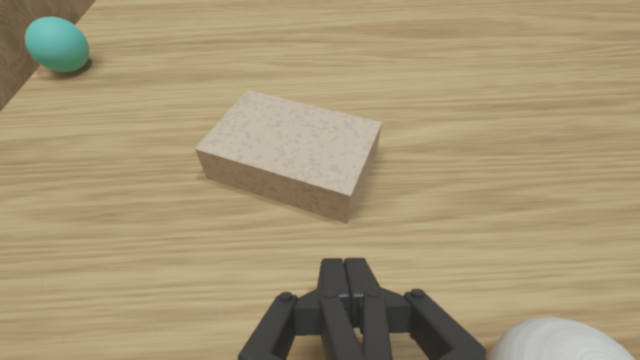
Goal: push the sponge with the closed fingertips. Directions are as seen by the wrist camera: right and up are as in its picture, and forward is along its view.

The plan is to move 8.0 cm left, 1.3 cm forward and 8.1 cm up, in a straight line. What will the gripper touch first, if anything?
Nothing
